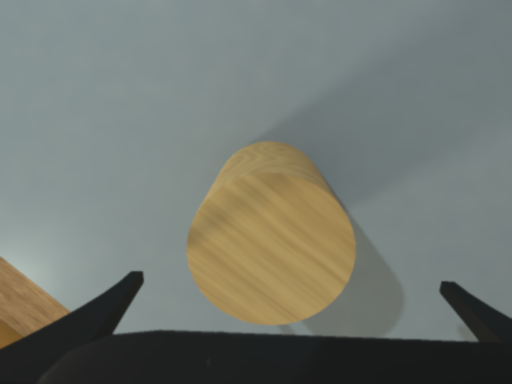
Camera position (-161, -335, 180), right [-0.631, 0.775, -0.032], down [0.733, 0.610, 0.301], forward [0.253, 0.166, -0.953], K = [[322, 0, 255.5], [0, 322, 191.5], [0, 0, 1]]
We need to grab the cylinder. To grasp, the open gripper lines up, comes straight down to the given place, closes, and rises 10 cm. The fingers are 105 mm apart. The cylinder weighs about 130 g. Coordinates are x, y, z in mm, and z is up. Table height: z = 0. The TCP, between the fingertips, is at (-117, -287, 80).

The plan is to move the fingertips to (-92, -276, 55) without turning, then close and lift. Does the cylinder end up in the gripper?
No

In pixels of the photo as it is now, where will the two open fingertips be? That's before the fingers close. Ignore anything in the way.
(154, 294) and (385, 302)

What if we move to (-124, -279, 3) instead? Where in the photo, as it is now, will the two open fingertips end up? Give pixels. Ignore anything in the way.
(209, 203) and (391, 208)

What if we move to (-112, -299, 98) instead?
(81, 295) and (431, 308)

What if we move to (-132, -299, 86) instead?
(132, 233) and (461, 243)

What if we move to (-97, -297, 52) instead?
(123, 259) and (358, 266)

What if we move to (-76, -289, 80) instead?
(82, 344) and (353, 354)

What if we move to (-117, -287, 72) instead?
(151, 264) and (428, 273)
